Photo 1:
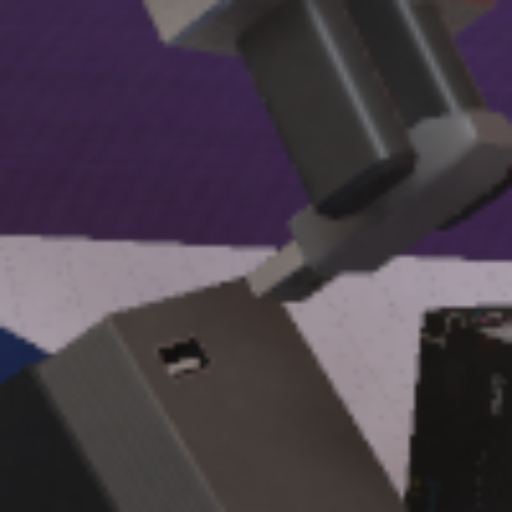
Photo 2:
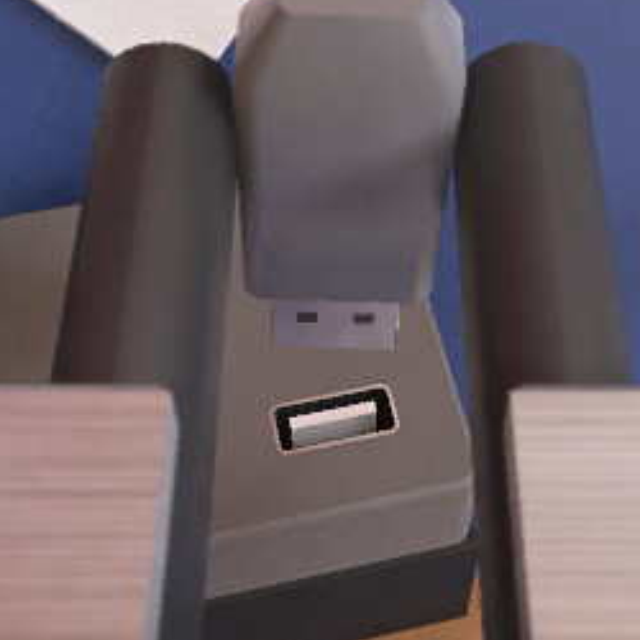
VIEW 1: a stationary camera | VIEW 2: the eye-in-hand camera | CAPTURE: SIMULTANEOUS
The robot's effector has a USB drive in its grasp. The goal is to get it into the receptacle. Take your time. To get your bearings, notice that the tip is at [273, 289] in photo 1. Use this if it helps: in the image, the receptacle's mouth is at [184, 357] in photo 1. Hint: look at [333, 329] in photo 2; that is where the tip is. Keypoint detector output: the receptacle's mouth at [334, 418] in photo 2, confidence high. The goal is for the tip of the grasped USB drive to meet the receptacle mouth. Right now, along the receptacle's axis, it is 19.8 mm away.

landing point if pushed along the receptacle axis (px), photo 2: [336, 424]
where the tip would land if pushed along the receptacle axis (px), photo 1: [181, 353]
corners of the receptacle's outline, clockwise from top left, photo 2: [273, 409], [385, 386], [396, 428], [281, 452]
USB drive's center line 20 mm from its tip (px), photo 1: [367, 220]
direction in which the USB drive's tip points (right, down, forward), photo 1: [-0.60, 0.51, 0.62]
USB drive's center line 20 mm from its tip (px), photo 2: [340, 206]
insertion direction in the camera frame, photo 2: [0.00, 0.65, 0.76]
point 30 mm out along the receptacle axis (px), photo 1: [325, 258]
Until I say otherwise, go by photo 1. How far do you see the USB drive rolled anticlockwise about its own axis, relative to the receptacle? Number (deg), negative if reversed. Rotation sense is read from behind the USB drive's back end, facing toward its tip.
-13
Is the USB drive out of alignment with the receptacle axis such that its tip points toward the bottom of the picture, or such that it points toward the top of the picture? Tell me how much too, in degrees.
1 deg down
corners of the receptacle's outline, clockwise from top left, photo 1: [155, 349], [196, 337], [213, 365], [172, 378]
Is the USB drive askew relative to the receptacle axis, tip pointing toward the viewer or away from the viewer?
away
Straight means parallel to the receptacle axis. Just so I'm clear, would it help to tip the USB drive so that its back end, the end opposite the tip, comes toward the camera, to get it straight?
No
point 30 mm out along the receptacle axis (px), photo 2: [329, 263]
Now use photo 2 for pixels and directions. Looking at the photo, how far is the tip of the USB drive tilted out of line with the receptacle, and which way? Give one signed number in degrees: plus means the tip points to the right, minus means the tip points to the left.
-3°
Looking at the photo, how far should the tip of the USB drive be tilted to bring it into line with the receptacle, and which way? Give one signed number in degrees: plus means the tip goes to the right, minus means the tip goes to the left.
3°
